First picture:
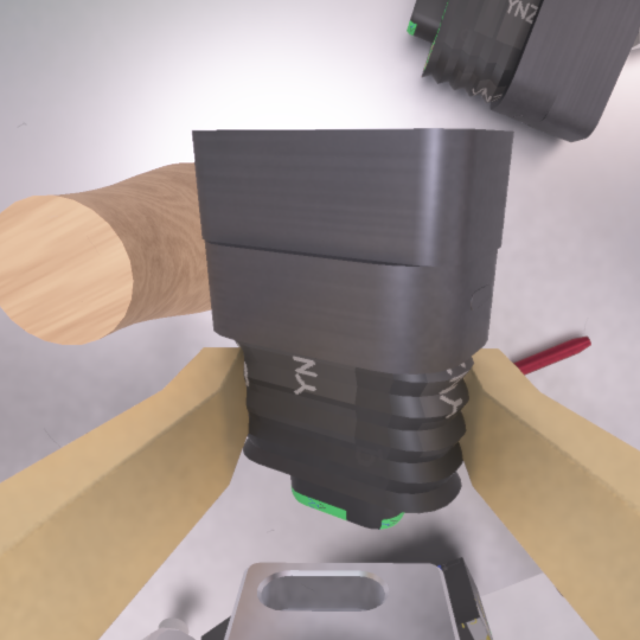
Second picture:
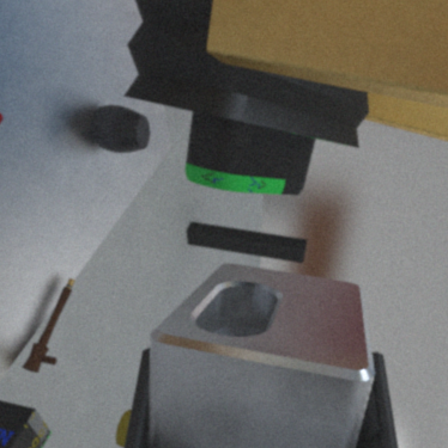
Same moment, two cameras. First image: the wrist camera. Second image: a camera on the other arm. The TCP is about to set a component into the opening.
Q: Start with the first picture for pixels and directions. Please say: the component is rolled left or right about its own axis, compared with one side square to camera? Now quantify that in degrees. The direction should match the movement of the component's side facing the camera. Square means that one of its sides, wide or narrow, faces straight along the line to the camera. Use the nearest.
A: Left, 31°
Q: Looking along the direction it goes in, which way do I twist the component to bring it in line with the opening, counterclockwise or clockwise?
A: Twist it 31° counterclockwise.
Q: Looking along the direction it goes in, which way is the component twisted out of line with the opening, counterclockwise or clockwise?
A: It's twisted 31° clockwise out of line.
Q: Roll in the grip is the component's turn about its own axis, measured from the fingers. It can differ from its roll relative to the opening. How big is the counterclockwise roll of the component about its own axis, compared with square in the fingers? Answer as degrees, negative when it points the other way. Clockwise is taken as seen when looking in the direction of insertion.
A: -31
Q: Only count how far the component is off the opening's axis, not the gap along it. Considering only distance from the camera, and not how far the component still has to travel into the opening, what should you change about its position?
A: Move it closer to the camera
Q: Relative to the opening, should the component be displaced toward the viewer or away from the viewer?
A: Toward the viewer
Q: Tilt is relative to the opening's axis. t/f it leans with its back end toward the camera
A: true
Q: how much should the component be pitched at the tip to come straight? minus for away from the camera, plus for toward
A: +5°
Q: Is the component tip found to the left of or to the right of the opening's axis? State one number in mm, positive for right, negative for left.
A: +6.0
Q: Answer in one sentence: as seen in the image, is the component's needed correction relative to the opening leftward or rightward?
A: Its needed correction is leftward.
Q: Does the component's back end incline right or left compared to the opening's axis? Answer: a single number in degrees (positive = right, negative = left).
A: 0
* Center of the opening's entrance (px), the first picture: (323, 589)
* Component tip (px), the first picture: (346, 503)
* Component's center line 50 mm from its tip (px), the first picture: (346, 307)
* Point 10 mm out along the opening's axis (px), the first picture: (322, 556)
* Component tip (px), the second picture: (247, 186)
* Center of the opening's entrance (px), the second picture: (240, 304)
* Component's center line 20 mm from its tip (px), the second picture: (267, 80)
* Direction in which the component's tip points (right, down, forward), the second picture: [-0.19, 0.89, 0.41]
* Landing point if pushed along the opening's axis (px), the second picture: (236, 294)
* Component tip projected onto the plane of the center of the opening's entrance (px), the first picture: (346, 584)
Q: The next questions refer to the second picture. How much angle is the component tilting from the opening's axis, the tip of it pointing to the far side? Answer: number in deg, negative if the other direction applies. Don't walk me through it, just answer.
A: +1
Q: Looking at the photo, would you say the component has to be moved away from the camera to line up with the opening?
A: No
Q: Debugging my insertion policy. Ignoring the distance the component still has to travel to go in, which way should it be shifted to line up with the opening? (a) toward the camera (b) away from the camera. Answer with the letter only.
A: a
